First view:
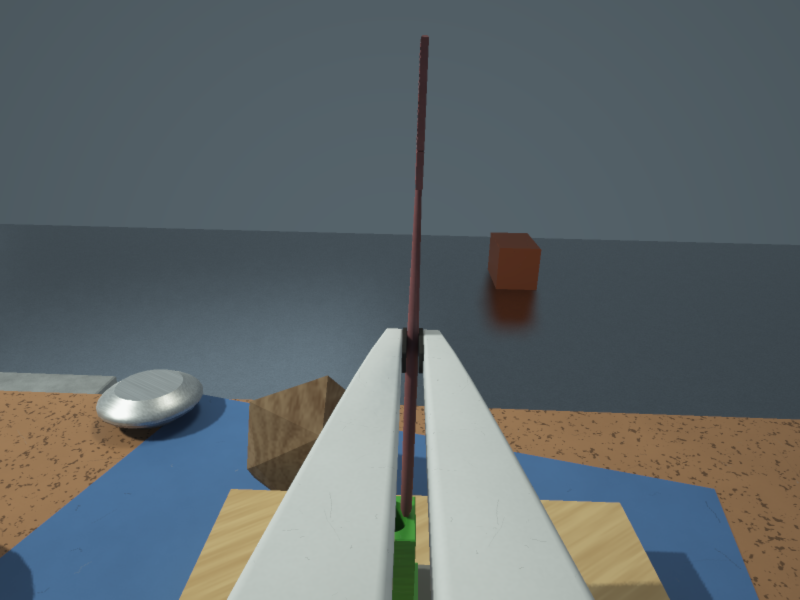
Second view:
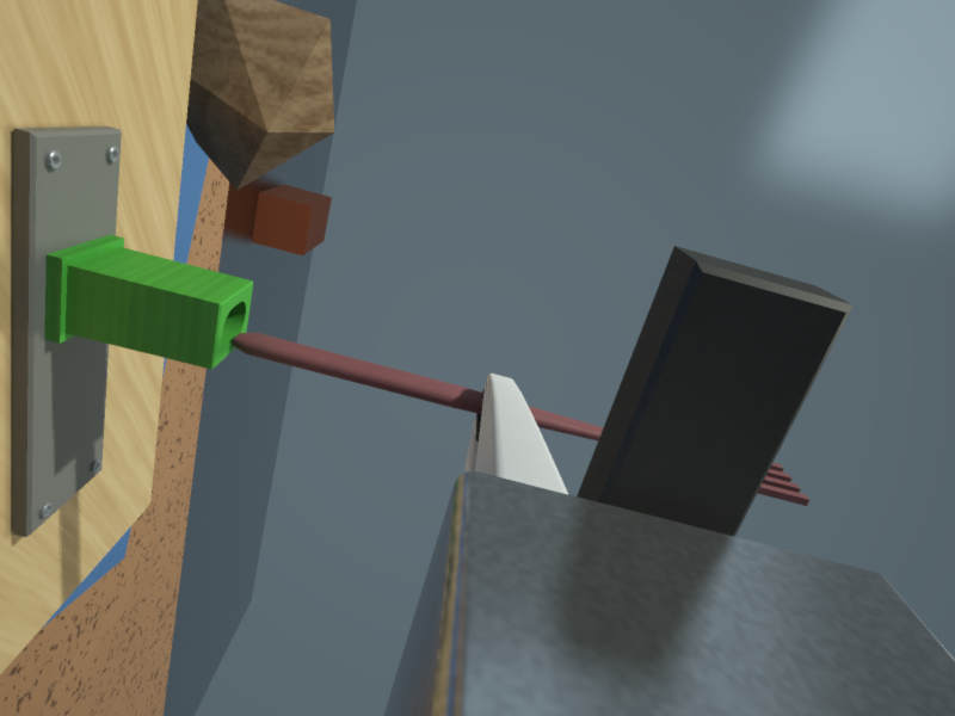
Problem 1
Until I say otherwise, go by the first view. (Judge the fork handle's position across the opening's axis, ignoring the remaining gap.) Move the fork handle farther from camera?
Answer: No

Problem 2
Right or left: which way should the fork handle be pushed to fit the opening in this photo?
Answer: It should be pushed to the left.

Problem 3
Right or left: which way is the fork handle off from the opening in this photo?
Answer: It's off to the right.
